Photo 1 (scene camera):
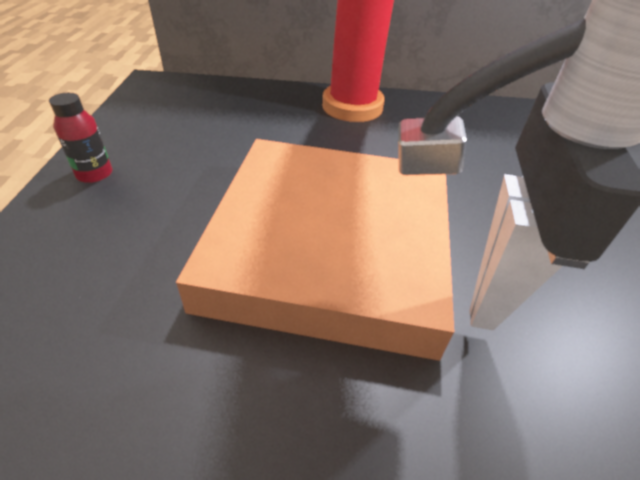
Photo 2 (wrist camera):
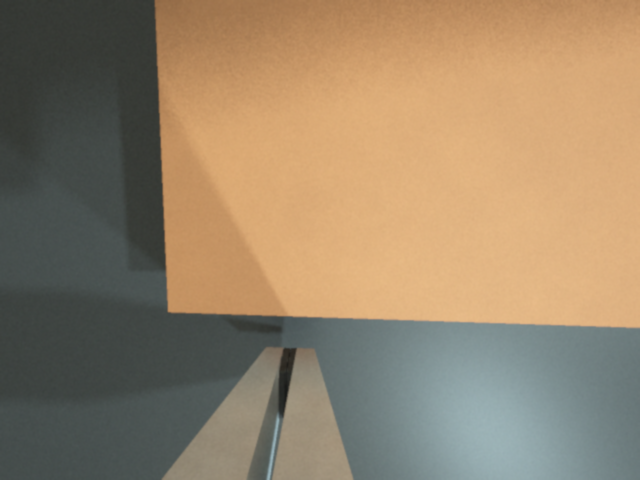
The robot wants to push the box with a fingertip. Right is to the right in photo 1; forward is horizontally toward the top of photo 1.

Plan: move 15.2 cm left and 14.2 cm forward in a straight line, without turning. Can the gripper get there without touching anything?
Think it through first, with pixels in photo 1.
Path of the gripper's tip: (480, 321) to (299, 203)
Height above the table: 1.7 cm to 1.7 cm
After 2.2 cm, a finger hits the box at (450, 283).
Answer: No
